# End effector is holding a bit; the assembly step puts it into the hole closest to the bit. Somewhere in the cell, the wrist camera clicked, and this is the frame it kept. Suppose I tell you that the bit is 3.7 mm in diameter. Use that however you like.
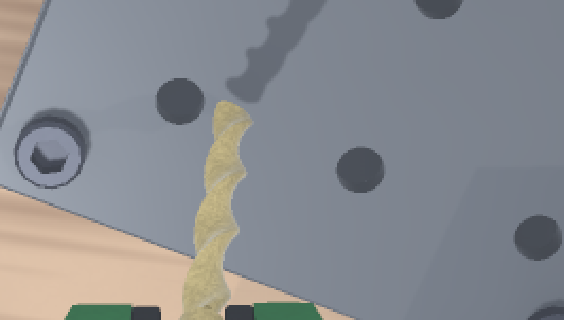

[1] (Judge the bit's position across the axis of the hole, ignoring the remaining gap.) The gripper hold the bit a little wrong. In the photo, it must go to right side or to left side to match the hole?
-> Left side

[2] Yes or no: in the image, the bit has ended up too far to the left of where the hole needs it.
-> No

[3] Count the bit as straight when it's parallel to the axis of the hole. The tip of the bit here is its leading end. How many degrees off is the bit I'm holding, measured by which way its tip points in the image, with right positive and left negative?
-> 6°

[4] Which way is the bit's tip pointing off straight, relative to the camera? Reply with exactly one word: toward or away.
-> toward

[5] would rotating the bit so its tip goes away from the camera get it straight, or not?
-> yes
